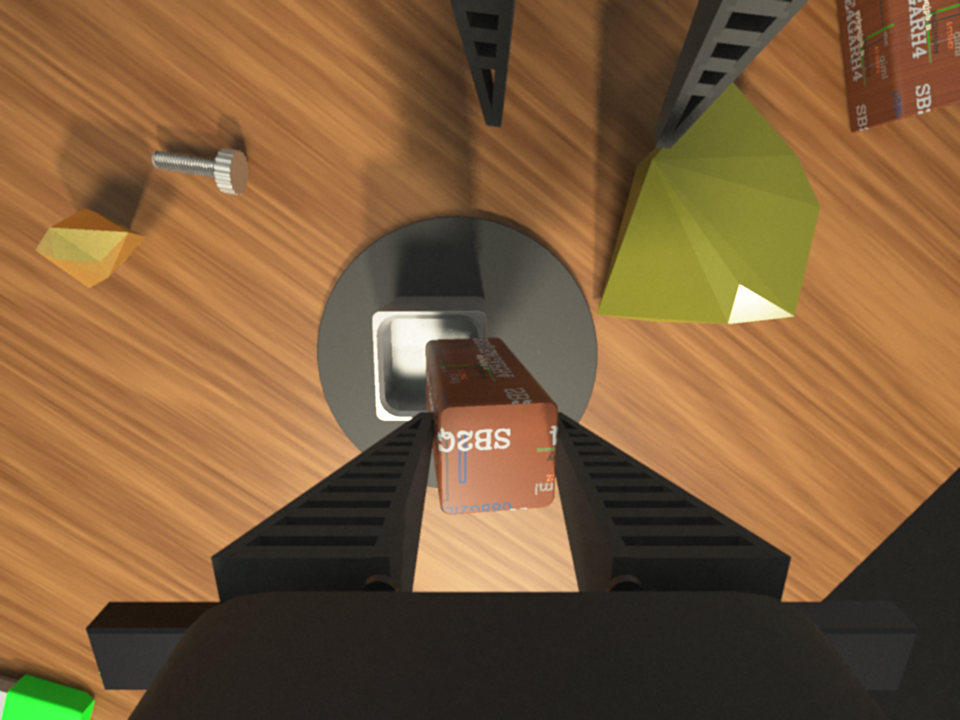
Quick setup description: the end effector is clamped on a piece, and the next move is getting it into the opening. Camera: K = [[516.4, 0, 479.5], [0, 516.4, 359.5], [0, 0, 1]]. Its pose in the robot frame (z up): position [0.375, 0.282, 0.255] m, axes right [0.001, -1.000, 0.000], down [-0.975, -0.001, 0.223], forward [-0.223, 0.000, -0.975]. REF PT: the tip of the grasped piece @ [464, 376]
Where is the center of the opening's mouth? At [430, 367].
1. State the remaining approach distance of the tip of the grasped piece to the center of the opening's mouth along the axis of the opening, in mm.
Can't tell exactly from nearly end-on: probably 0 to 12 mm. A look from the side would help.

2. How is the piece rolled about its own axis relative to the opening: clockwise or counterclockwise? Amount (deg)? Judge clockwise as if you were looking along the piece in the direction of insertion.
0°
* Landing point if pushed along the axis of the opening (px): [465, 374]

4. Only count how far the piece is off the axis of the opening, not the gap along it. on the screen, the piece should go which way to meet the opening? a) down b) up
b

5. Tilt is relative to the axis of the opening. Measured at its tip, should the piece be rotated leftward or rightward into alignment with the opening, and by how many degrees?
Rightward, 8°

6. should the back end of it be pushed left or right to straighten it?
left

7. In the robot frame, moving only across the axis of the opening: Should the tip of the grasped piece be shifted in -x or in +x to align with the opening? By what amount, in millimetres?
+x, 2.9 mm

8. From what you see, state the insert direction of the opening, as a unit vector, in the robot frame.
[0.00, 0.00, -1.00]

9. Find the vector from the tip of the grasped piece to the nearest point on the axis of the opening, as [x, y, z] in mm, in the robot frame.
[2.9, 13.6, 0.0]
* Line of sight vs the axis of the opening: 15°
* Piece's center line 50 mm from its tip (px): [484, 424]
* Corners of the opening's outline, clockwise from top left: [380, 319], [478, 319], [478, 412], [384, 412]

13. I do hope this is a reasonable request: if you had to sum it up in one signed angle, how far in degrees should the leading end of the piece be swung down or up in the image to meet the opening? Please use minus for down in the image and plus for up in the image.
-2°

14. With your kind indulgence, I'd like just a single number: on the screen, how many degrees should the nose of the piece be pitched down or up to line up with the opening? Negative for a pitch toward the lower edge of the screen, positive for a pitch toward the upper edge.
-2°

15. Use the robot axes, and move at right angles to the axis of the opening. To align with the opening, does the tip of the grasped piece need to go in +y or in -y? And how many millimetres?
+y, 13.6 mm
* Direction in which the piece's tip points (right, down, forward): [-0.15, -0.26, 0.95]
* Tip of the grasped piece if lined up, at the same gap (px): [429, 368]
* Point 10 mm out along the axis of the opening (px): [427, 373]
